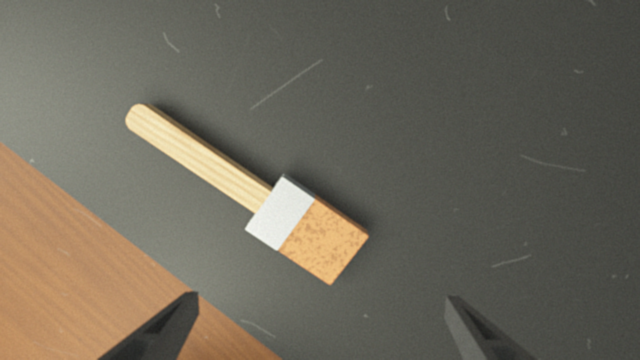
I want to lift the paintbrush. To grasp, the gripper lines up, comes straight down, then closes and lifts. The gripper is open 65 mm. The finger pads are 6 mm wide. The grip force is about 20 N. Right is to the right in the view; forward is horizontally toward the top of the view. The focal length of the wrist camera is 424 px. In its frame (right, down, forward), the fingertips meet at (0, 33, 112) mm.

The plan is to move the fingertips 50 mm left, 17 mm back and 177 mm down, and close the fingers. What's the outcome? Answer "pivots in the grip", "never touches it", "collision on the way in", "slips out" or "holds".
collision on the way in

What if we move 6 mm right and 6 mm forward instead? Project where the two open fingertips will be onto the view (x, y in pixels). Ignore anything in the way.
(220, 282) and (470, 286)

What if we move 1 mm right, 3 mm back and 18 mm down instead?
(220, 282) and (431, 286)

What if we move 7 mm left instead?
(171, 302) and (417, 306)

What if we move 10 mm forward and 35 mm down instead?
(227, 223) and (419, 227)

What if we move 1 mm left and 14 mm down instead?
(208, 277) and (426, 281)
